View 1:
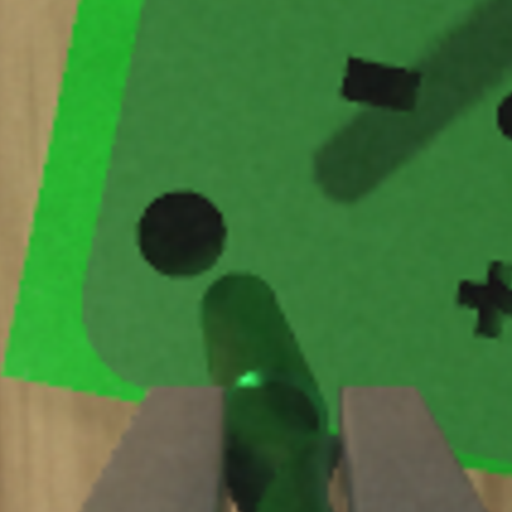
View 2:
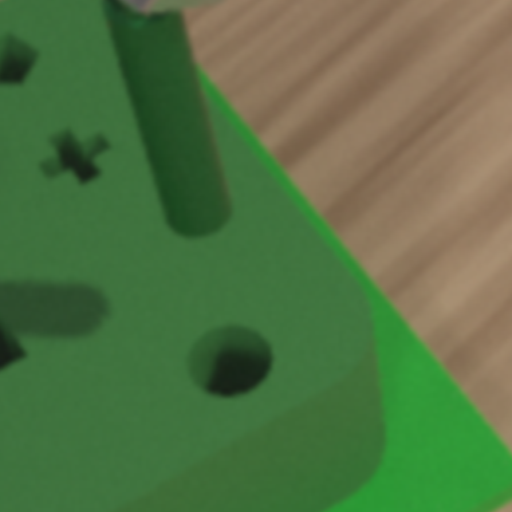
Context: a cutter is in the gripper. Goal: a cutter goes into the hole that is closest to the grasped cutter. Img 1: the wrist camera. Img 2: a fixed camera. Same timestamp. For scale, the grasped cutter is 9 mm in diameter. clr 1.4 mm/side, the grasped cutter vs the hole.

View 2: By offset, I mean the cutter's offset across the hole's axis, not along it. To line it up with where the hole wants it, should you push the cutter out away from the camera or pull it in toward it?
Pull in
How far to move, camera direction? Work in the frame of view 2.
8.8 mm toward the camera.
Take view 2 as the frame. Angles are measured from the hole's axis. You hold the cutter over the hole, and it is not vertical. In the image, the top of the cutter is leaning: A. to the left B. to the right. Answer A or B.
A
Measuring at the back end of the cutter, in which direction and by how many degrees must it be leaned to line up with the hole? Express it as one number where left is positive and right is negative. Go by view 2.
-2°
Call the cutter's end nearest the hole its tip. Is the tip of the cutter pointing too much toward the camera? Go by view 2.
Yes
